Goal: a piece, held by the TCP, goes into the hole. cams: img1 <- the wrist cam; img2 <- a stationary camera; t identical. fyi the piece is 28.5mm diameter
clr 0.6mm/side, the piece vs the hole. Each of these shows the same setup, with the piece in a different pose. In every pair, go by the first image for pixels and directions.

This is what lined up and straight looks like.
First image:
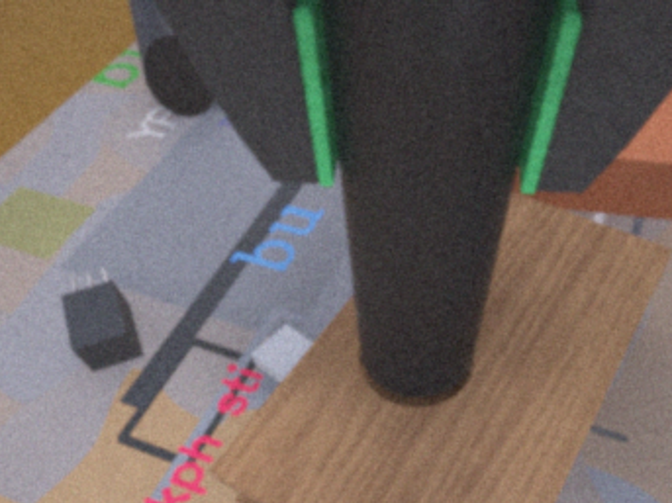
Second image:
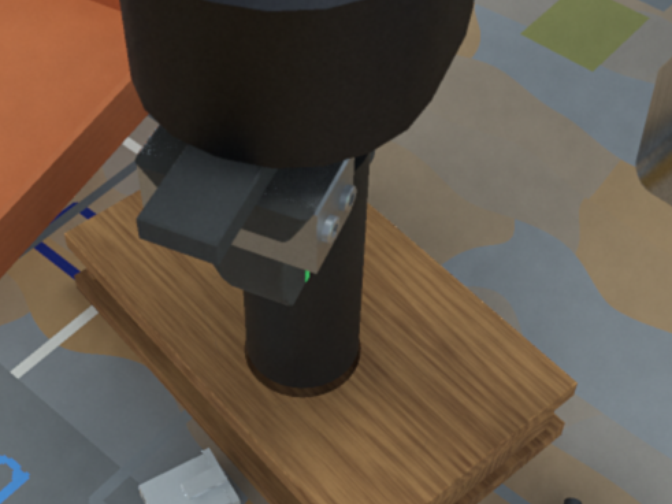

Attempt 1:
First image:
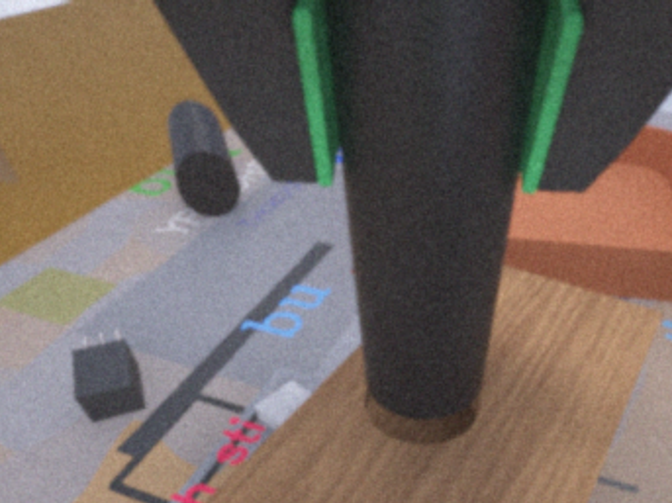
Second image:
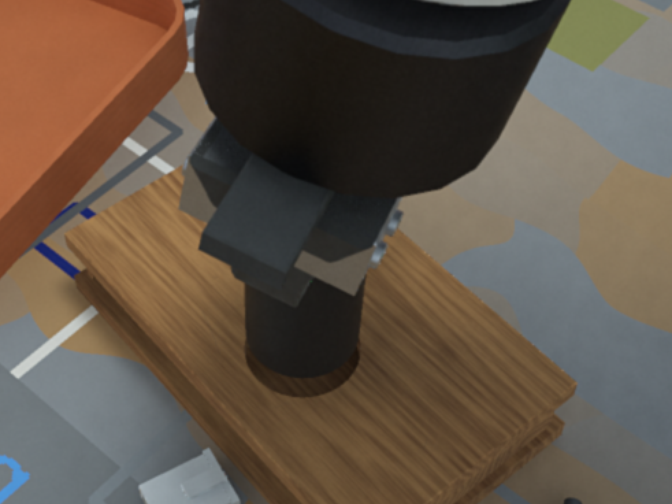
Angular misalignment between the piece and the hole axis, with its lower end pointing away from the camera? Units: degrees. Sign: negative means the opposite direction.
2
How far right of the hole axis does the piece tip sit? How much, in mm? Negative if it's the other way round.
0.0
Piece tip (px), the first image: (423, 375)
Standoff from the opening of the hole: 8.3 mm

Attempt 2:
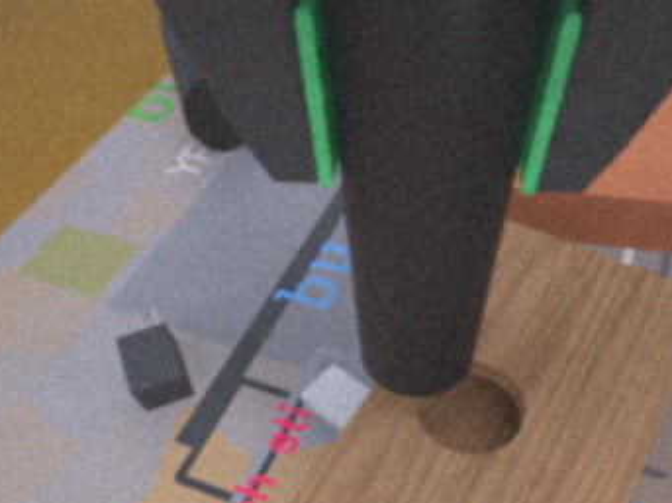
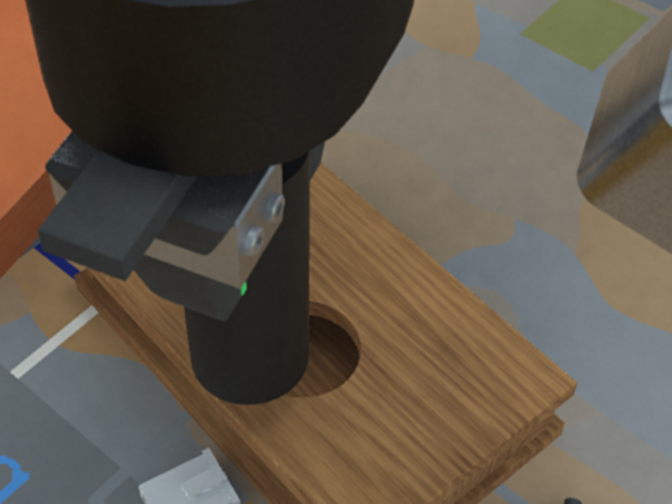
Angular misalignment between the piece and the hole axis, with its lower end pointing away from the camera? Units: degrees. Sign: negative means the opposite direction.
0
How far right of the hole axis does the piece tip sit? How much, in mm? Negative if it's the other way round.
-15.7
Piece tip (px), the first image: (417, 349)
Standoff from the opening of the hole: 13.1 mm

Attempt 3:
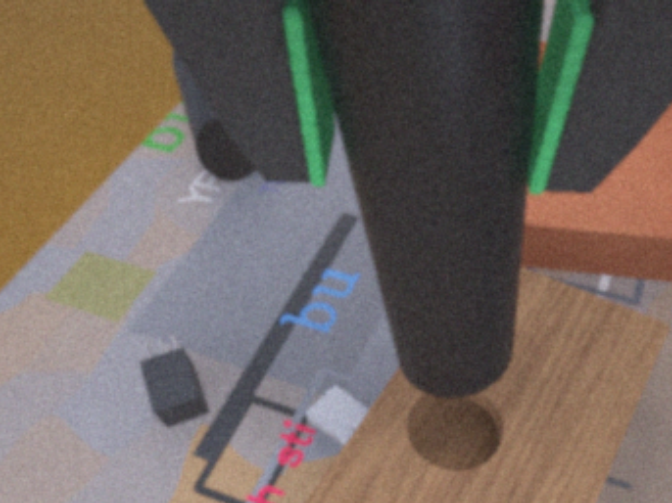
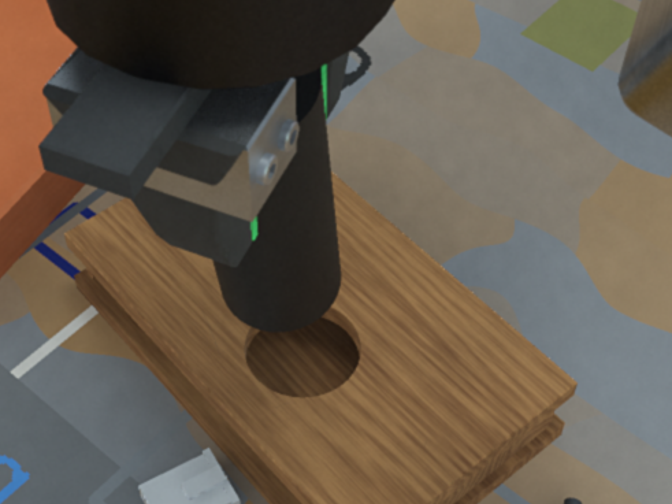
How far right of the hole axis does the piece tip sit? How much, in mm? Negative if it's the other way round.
-4.3
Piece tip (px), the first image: (454, 349)
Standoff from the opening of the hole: 31.2 mm

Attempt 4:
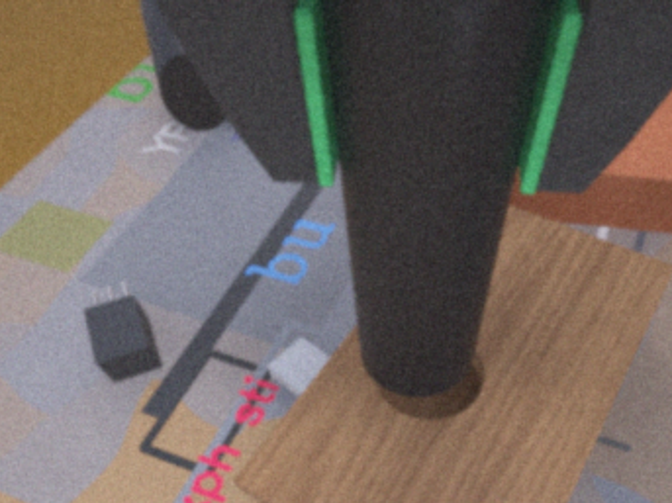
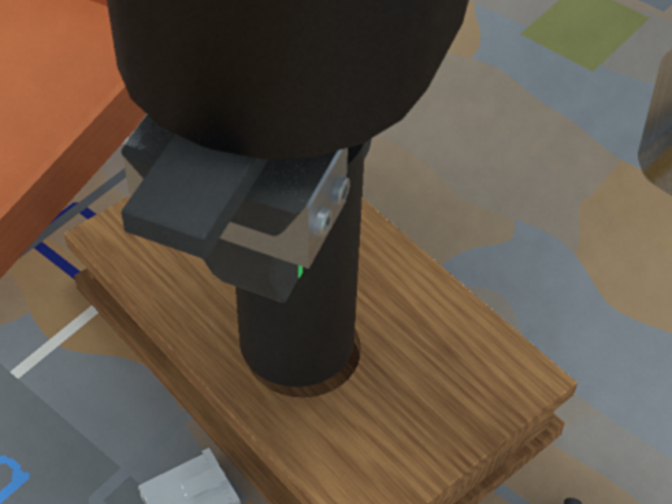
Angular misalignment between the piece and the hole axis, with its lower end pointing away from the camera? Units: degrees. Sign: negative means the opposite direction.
0
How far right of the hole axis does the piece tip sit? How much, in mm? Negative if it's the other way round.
-3.7
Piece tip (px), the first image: (417, 349)
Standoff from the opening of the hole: 9.1 mm

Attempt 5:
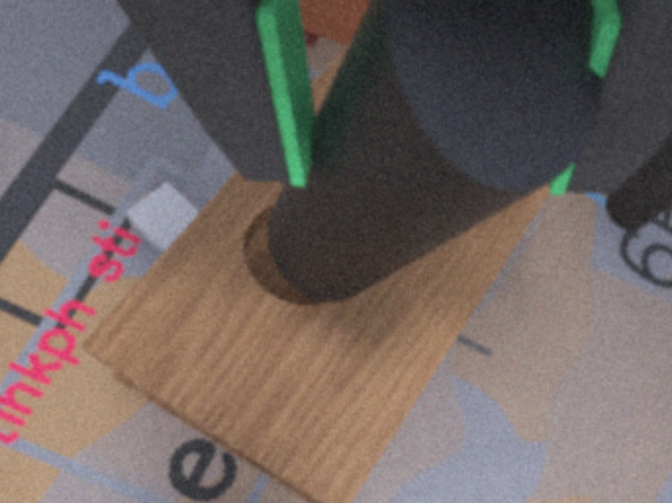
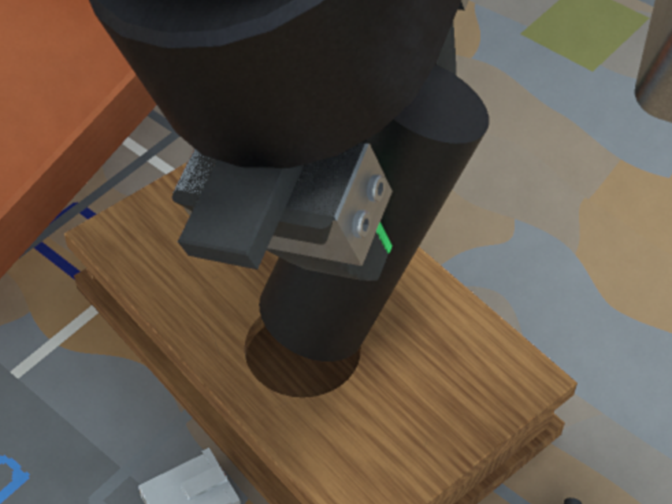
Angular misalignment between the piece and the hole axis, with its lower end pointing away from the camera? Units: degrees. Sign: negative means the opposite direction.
17
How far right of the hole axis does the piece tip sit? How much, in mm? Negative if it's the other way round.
5.6
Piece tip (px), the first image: (325, 242)
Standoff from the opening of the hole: 6.2 mm
